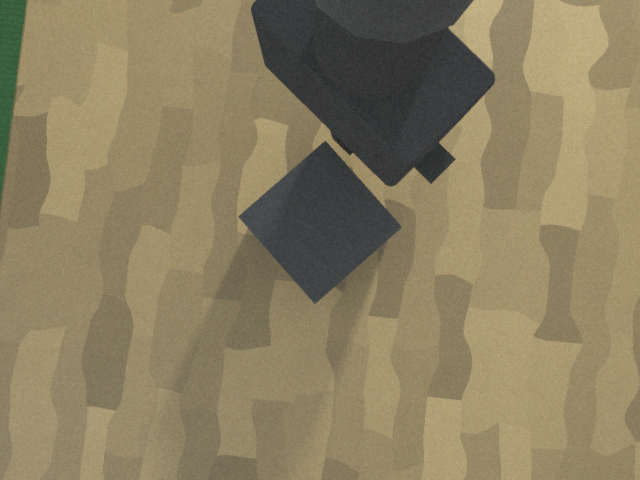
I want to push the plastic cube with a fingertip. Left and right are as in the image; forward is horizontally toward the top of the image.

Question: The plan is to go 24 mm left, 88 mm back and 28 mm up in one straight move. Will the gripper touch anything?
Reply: Yes
